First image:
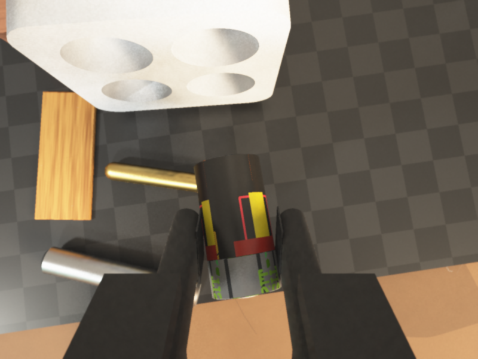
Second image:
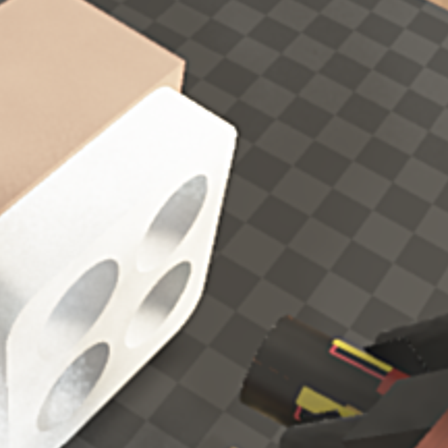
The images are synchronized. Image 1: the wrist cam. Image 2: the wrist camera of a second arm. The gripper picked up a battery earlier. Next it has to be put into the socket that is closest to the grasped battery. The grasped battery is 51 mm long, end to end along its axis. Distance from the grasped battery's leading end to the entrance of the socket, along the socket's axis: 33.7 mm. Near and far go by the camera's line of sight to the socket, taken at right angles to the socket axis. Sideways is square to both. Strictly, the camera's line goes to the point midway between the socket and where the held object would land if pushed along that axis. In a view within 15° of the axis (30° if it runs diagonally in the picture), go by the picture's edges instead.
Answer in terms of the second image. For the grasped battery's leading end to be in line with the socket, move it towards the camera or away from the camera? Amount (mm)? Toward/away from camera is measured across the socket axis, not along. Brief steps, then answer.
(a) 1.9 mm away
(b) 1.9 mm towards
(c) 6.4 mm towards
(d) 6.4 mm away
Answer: The second image: tip at (264, 358), socket at (159, 304)
The first image: tip at (226, 162), socket at (221, 85)
Let g be the gap along the axis, d the offset away from the second image's camera, and s the offset downward in the second image
s ≈ -4.2 mm
In the second image it looks 30.4 mm out along the axis: 0.96 g + 0.29 d = 30.4
In the first image it looks 0.0 mm across the axis (right is positive): 0.55 d - 0.84 s = 0.0
Solving: g = 33.6 mm, d = -6.4 mm
Answer: d
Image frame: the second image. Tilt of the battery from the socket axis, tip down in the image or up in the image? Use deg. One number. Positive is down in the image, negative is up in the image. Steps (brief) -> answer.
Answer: Tip at (264, 358)
20 mm back along its center line: (331, 394)
If it were straight, that would be at (327, 401)
The difference has a component of 8.9 px up in the image
At about 3.93 px/mm, that's 8.9 / 3.93 = 2.3 mm
Its rear end leans asin(2.3 / 20) = 7° that way, so its tip points down in the image
Answer: 7
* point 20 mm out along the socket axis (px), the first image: (224, 132)
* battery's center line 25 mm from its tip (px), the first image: (236, 225)
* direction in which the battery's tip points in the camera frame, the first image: [-0.16, -0.97, 0.17]
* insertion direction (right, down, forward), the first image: [-0.07, -0.99, 0.09]
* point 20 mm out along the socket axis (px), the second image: (217, 345)
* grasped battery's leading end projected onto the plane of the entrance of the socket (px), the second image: (162, 287)
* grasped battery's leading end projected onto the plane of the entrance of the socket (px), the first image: (220, 79)
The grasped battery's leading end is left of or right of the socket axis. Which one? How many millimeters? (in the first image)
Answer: 0.0 mm
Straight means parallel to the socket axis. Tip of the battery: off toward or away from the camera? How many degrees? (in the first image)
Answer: Away, 4°
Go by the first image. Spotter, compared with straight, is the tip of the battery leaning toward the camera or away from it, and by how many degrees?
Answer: Away from the camera, 4°
